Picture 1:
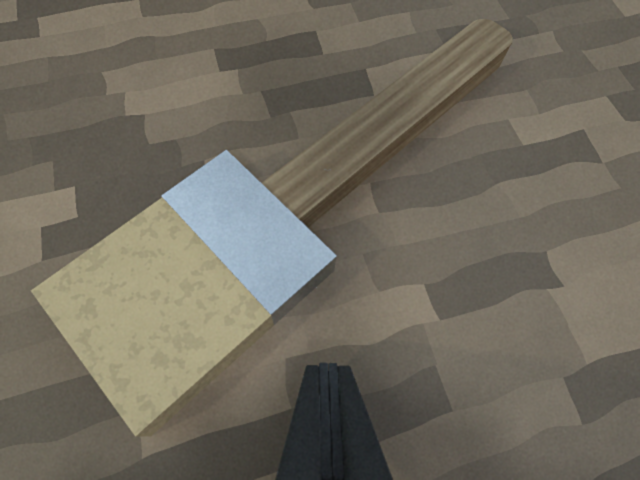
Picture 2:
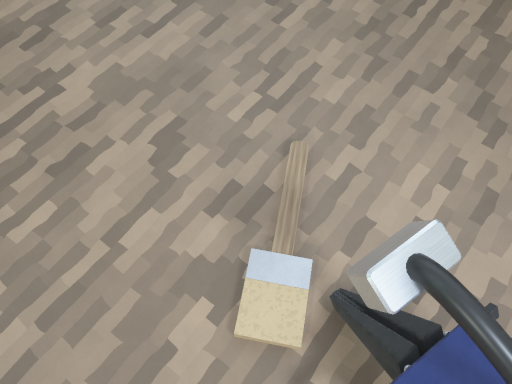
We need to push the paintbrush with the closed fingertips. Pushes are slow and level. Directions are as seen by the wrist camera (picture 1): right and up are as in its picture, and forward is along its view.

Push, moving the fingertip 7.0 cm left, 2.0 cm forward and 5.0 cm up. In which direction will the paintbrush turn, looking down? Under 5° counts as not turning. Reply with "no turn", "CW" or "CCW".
CW

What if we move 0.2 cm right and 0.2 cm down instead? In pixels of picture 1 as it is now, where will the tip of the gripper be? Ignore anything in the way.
(334, 387)

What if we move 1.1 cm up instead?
(327, 341)
